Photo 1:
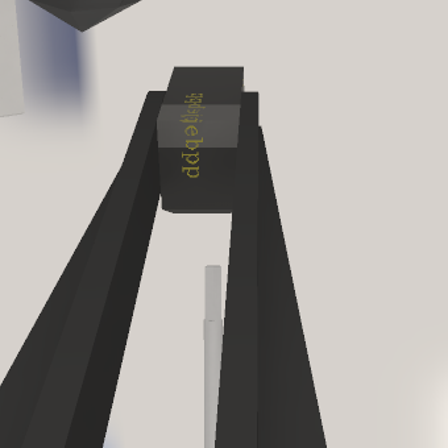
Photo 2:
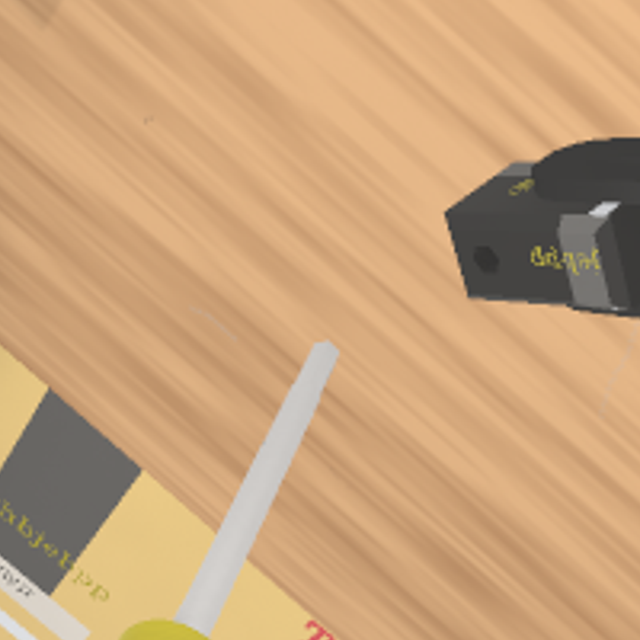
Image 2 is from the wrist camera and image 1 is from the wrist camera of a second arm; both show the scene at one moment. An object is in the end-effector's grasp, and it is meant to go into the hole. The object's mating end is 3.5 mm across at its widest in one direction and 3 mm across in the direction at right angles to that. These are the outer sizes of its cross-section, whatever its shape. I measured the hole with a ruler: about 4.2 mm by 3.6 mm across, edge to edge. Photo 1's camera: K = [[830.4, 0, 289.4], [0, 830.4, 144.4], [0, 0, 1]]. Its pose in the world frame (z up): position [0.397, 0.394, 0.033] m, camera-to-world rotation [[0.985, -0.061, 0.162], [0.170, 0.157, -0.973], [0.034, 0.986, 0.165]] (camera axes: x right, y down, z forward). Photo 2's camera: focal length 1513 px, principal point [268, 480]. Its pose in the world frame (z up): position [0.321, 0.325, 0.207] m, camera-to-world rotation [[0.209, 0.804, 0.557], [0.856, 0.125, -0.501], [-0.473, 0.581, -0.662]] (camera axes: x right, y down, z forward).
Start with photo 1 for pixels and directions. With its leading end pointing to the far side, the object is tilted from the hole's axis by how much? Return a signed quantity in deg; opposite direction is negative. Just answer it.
+29

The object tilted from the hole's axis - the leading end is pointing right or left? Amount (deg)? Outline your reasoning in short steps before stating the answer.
Leading end at [212, 265]
20 mm back along its center line: [213, 373]
If it were straight, that would be at [215, 351]
The difference has a component of 3.1 px left
At about 5.19 px/mm, that's 3.1 / 5.19 = 0.6 mm
Its back end leans asin(0.6 / 20) = 2° that way, so its leading end points right
Answer: 2 deg right

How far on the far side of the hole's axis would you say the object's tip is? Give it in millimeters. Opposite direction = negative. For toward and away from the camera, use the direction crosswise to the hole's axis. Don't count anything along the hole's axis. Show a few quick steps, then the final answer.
Photo 1: leading end at [212, 265], hole at [206, 166]
Photo 2: leading end at [325, 352], hole at [486, 259]
Let g be the gap along the axis, d the offset away from photo 1's camera, and s the offset to the right in photo 1
s ≈ 0.6 mm
In photo 1 it looks 18.9 mm out along the axis: 0.9 g - 0.43 d = 18.9
In photo 2 it looks 20.7 mm out along the axis: 0.74 g + 0.55 d + 0.38 s = 20.7
Solving: g = 23.6 mm, d = 5.5 mm
Answer: +5.5

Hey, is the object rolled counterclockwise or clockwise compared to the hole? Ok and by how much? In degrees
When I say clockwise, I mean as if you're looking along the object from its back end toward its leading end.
Can't tell exactly from this view: somewhere between 21 deg clockwise and 12 deg counterclockwise. A closer look or another angle would help.
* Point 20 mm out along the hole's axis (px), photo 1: [209, 265]
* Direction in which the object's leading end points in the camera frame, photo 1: [-0.01, -1.00, 0.09]
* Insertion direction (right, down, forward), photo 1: [0.01, -0.91, -0.41]
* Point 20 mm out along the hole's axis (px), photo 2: [379, 340]
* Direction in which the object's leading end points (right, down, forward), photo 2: [0.26, -0.54, 0.80]
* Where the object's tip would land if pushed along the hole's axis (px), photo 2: [451, 259]
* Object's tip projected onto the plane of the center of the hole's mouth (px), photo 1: [209, 153]
